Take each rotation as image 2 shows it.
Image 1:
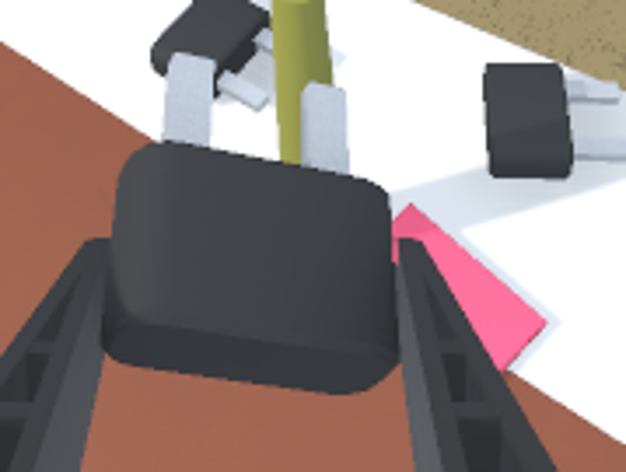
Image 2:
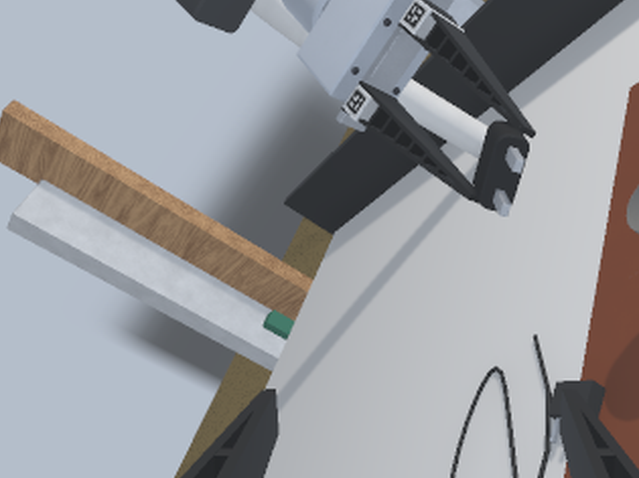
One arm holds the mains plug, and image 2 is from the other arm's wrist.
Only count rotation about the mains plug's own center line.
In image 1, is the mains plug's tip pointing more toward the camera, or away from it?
away
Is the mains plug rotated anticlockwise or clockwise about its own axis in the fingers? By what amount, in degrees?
anticlockwise, 22°
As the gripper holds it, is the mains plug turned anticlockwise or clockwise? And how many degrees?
anticlockwise, 22°
